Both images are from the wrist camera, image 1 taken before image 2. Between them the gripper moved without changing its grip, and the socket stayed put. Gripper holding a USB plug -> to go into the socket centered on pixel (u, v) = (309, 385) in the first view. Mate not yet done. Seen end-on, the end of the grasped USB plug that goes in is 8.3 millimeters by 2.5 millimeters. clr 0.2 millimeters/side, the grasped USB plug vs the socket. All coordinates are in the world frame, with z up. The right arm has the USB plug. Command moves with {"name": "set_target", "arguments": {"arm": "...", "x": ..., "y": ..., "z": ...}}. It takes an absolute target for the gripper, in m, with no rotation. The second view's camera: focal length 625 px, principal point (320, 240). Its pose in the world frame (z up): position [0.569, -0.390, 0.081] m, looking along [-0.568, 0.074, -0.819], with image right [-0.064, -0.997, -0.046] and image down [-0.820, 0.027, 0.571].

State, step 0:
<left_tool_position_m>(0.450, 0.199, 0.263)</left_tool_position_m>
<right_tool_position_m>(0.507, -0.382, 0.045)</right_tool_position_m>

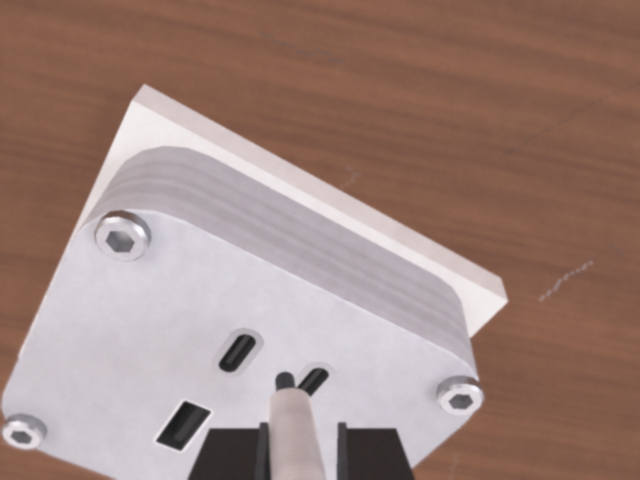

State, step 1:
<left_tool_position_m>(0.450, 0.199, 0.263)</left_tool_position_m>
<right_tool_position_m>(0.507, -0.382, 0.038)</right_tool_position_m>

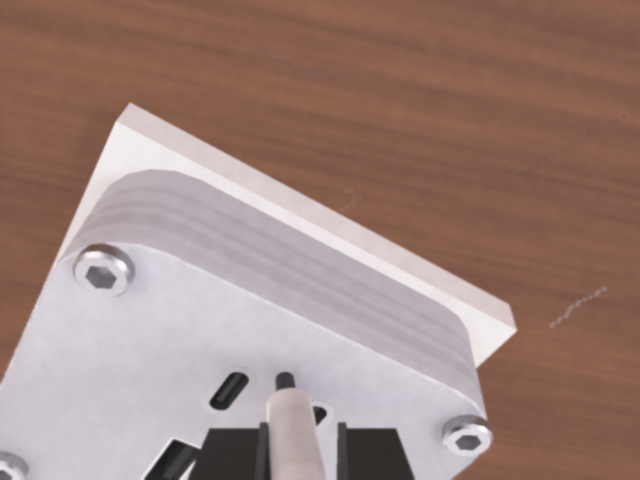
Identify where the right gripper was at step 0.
(0.507, -0.382, 0.045)
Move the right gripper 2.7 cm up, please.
{"name": "set_target", "arguments": {"arm": "right", "x": 0.507, "y": -0.382, "z": 0.065}}
